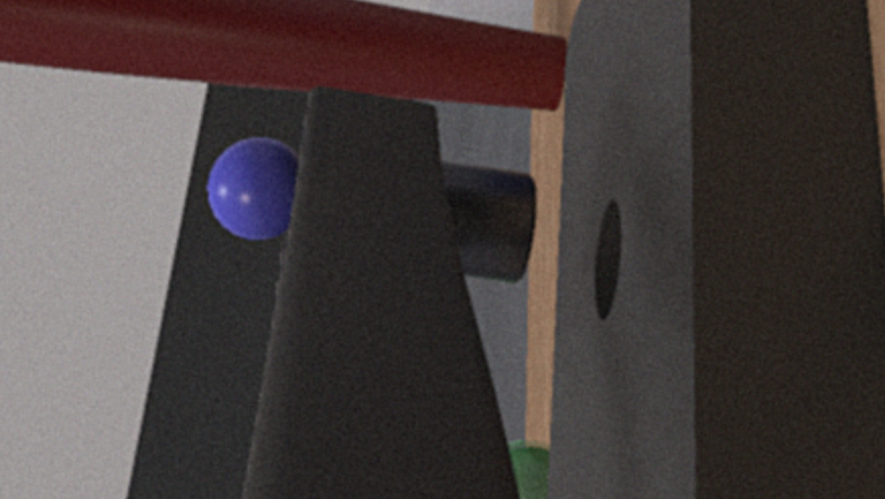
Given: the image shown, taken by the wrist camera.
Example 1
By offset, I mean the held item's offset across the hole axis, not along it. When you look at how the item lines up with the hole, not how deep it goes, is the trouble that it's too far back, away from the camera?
Yes
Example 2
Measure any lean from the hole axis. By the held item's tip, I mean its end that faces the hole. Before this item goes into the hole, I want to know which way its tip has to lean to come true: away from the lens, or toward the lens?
Toward the lens
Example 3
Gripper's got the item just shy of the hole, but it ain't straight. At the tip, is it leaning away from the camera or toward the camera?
Away
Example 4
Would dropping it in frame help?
Yes
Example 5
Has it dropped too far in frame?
No
